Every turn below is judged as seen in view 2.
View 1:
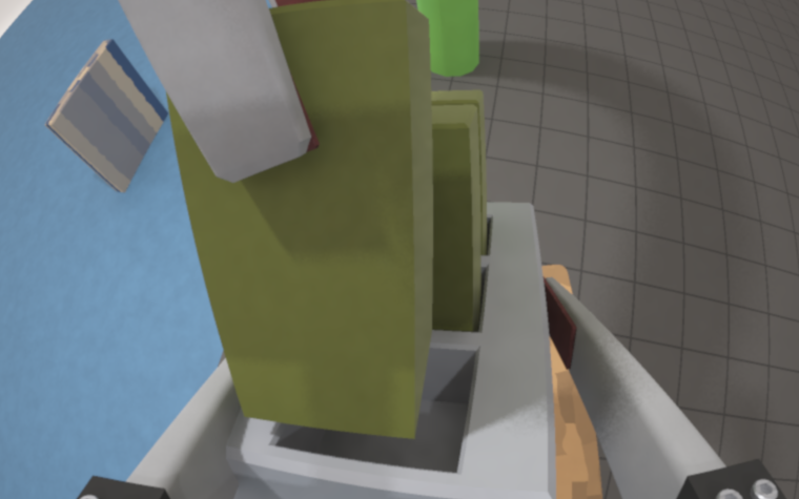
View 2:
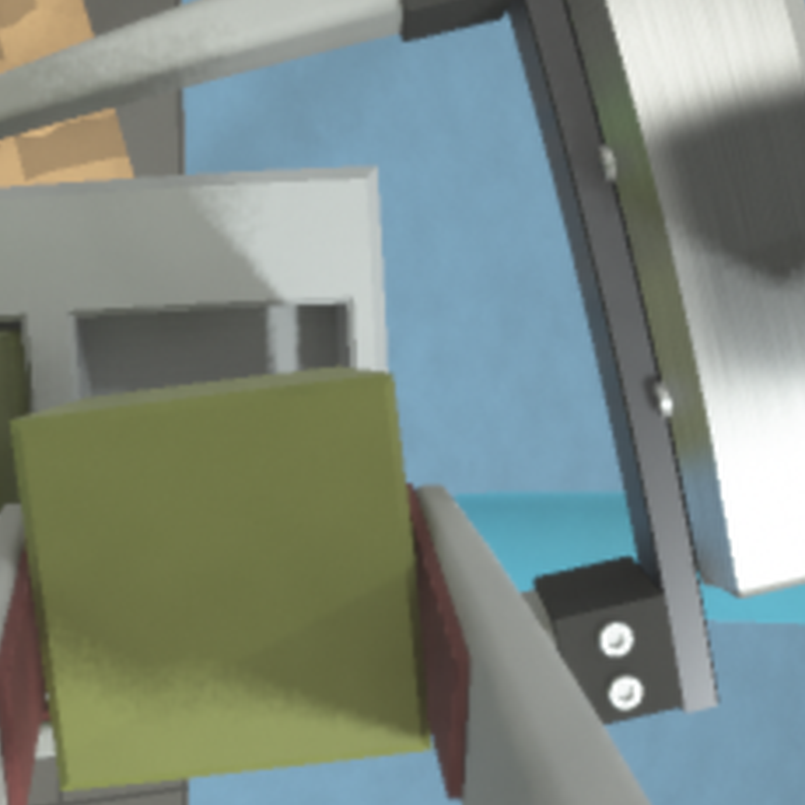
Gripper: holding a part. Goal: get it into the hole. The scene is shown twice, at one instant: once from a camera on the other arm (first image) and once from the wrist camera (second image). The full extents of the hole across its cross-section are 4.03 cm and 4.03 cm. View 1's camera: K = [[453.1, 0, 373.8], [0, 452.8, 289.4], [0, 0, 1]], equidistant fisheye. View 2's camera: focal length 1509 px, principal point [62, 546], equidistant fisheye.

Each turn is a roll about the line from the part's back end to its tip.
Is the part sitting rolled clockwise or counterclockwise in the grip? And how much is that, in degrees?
counterclockwise, 4.2 degrees

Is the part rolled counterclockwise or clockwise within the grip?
counterclockwise
